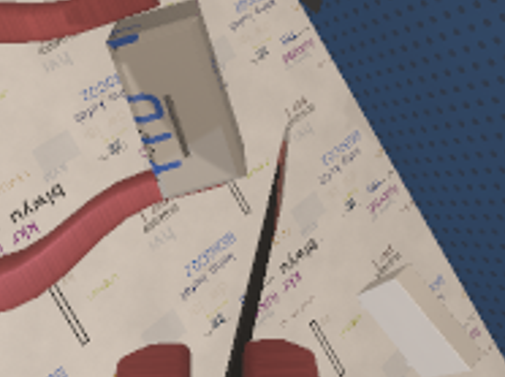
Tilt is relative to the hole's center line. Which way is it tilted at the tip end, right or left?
right
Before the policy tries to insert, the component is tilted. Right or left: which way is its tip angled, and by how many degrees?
Right, 13 degrees
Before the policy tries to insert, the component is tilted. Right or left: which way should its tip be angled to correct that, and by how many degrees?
Left, 13 degrees
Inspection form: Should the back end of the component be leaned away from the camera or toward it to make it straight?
The back end should be leaned 4° toward the camera.
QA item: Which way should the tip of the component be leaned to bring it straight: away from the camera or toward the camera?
The tip should be leaned 4° away from the camera.
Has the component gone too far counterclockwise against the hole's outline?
No
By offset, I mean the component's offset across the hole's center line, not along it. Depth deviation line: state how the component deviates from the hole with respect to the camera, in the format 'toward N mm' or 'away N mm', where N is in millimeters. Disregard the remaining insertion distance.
toward 4 mm
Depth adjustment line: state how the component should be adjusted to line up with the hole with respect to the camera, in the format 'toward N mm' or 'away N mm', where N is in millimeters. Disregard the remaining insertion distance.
away 4 mm
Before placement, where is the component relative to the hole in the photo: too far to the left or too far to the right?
It's too far to the right.
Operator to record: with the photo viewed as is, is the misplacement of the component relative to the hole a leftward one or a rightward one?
Rightward
